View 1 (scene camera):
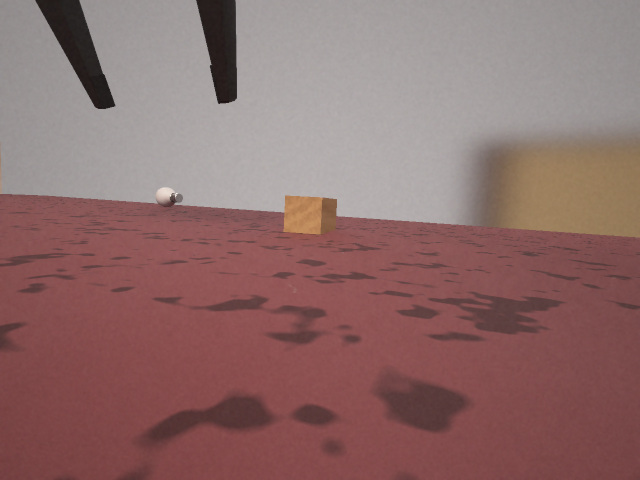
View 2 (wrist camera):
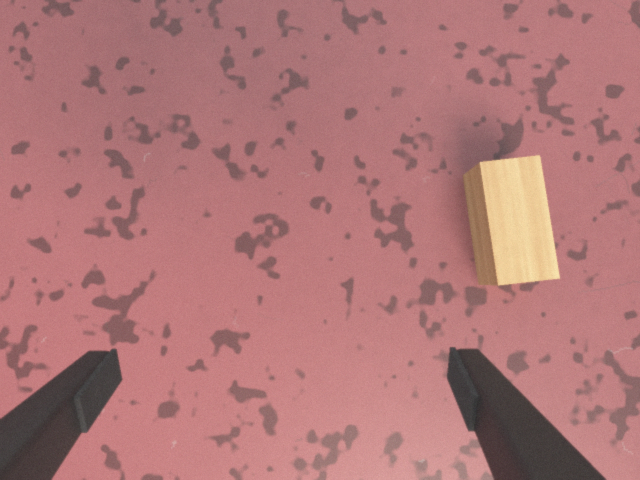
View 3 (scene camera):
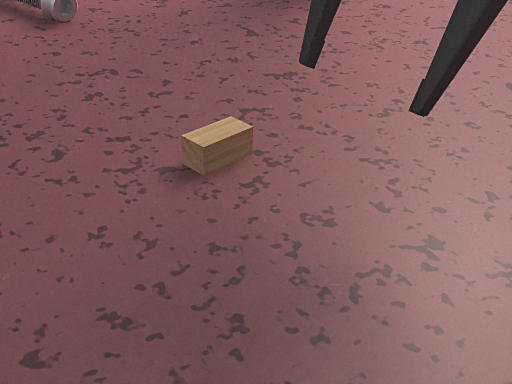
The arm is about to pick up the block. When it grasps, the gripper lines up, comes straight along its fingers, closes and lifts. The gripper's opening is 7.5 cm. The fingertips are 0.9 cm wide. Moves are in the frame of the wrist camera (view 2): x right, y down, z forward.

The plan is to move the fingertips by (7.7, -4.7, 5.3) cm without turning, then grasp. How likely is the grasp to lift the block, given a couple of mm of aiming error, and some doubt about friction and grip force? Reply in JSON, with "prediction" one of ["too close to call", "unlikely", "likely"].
{"prediction": "likely"}
